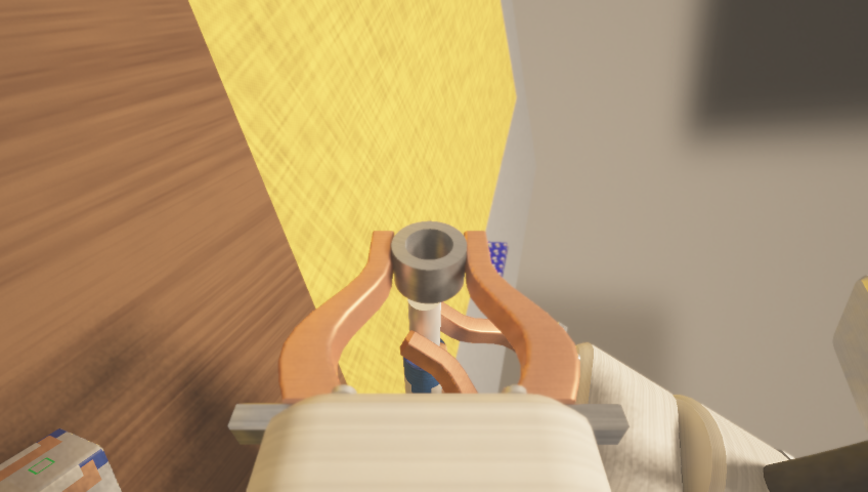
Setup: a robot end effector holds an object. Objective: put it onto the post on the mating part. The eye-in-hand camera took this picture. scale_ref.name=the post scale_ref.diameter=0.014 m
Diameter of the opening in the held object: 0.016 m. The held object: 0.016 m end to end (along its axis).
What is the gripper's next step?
Move the object 2 mm left and 12 mm away from the camera. Then guide it straight on.

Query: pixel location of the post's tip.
(424, 297)

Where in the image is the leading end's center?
(429, 277)

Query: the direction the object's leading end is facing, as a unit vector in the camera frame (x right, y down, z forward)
[0.00, 0.78, 0.63]

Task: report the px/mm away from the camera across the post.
1.8

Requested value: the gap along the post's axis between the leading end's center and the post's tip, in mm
24

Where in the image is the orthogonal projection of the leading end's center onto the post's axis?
(424, 255)

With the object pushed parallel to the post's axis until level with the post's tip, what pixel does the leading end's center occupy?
(429, 320)
